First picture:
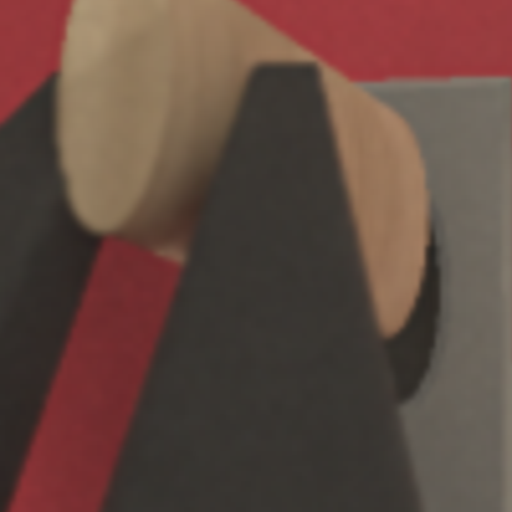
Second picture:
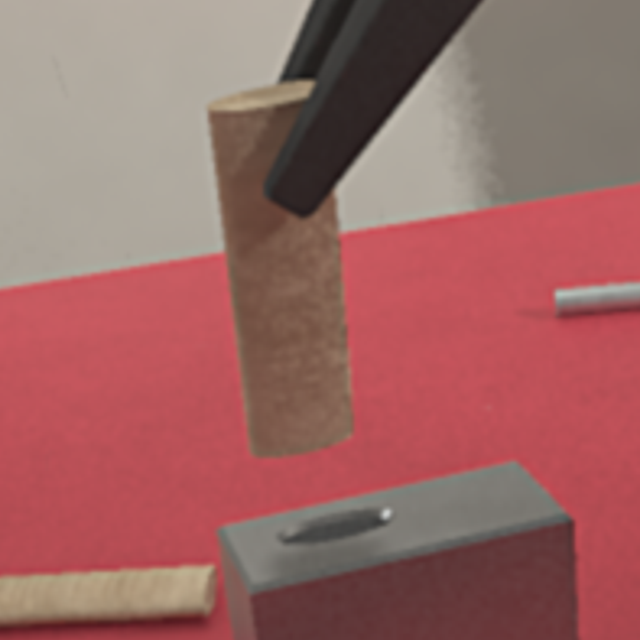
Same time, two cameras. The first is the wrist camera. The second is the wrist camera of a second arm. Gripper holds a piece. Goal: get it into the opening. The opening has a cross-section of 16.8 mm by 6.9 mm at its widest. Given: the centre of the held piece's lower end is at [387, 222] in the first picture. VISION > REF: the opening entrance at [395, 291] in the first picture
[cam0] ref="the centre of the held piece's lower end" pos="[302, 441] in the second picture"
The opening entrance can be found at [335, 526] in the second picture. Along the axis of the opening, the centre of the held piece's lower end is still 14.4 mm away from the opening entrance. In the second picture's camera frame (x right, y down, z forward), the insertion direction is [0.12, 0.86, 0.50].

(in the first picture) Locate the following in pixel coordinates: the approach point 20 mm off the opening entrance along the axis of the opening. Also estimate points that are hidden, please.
[367, 259]
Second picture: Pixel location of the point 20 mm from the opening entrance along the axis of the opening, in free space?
[321, 403]
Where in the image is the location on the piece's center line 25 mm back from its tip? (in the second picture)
[287, 289]
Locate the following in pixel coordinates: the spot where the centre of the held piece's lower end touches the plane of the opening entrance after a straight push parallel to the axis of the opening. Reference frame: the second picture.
[313, 529]
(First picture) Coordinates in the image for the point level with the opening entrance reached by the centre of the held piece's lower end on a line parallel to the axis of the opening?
[405, 247]
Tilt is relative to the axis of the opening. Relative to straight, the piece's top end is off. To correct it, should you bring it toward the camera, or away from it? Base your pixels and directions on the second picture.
away
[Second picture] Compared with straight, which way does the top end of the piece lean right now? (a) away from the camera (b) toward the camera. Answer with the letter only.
b
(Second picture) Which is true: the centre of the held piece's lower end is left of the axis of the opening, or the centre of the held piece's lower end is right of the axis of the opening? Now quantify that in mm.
3.4 mm left
